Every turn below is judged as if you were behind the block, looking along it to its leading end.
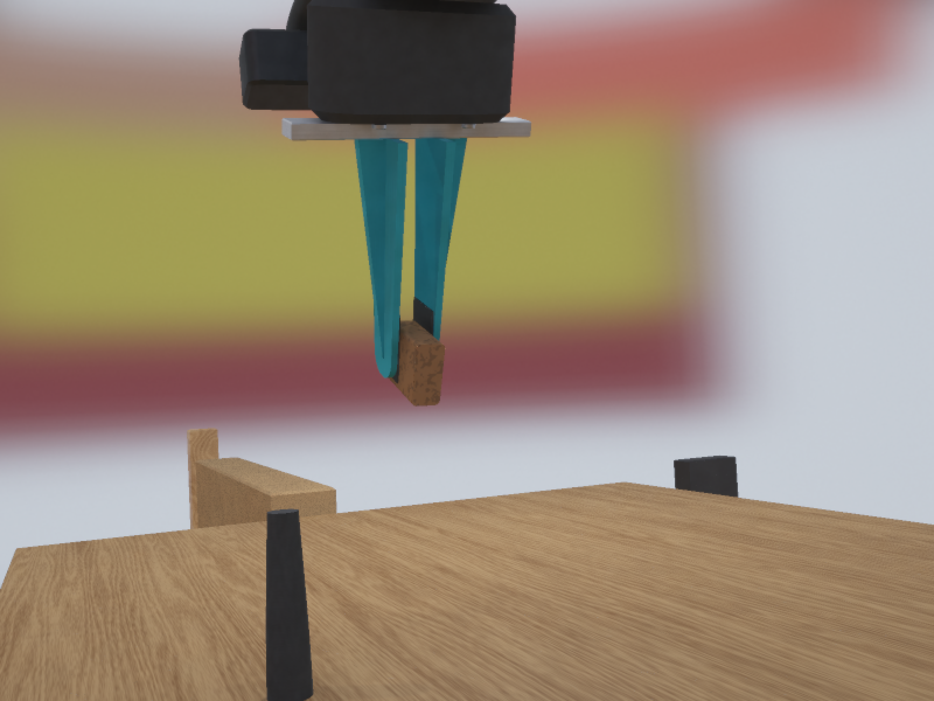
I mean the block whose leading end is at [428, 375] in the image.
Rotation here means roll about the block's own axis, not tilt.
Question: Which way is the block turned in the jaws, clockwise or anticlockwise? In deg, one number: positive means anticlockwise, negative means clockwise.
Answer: +5
